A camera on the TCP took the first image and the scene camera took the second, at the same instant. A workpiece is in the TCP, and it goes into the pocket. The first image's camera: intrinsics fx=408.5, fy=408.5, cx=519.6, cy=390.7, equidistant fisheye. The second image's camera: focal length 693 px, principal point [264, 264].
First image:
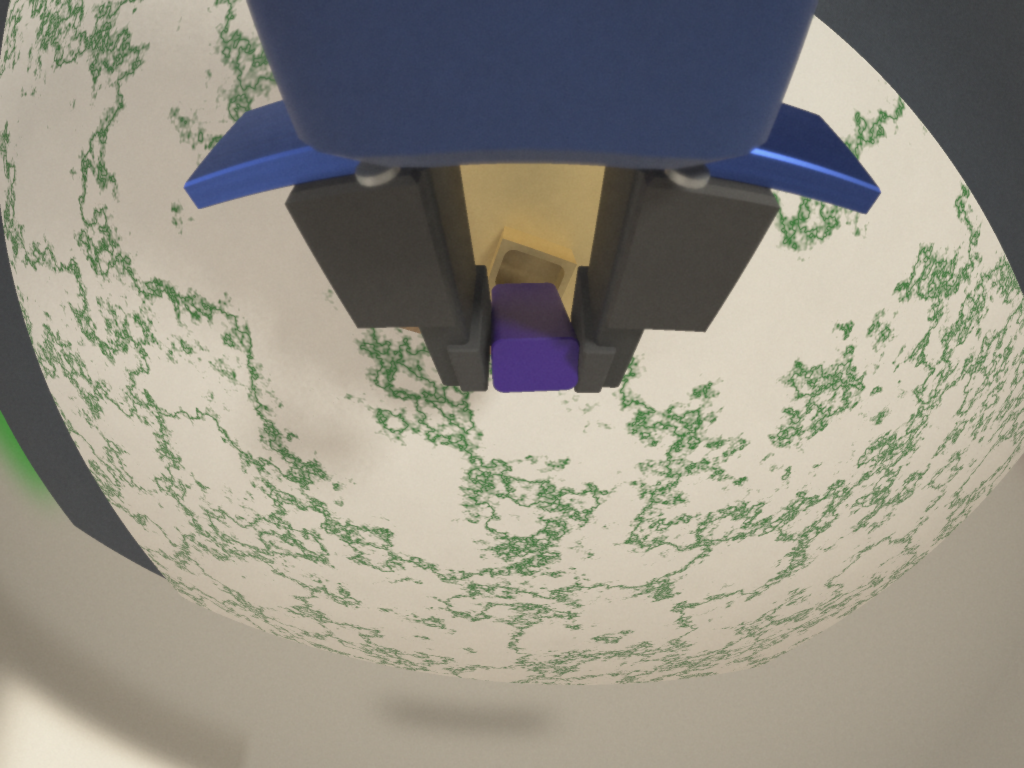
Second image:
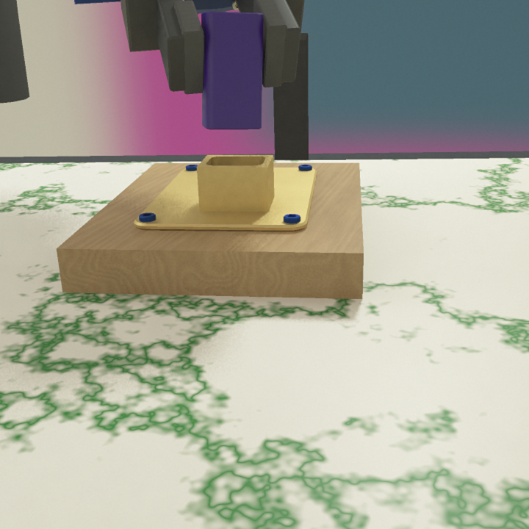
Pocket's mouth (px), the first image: [529, 277]
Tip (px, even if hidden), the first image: [524, 304]
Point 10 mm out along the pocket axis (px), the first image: [530, 288]
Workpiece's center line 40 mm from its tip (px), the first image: [535, 366]
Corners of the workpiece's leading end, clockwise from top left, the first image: [492, 285], [555, 283], [554, 322], [494, 324]
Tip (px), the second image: [231, 127]
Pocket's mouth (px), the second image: [236, 160]
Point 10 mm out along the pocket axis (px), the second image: [235, 134]
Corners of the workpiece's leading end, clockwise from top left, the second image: [202, 126], [253, 125], [261, 129], [208, 129]
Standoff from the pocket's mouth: 0.014 m
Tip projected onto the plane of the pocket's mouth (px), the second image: [233, 163]
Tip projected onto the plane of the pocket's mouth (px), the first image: [524, 287]
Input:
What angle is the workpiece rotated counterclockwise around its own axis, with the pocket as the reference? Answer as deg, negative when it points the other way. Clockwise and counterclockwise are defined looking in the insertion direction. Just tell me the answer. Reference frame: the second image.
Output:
20
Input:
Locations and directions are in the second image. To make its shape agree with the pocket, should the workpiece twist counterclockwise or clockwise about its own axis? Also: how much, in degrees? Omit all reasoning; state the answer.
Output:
Clockwise, 20 deg
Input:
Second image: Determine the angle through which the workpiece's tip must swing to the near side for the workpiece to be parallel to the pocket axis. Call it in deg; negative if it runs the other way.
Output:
-4
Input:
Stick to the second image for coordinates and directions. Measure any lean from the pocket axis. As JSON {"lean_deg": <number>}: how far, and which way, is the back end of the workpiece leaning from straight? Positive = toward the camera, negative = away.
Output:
{"lean_deg": -4}
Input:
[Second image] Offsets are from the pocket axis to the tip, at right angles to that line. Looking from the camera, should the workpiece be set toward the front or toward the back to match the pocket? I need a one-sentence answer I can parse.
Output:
It should be set toward the back.
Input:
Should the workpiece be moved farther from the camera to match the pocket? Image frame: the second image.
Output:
Yes
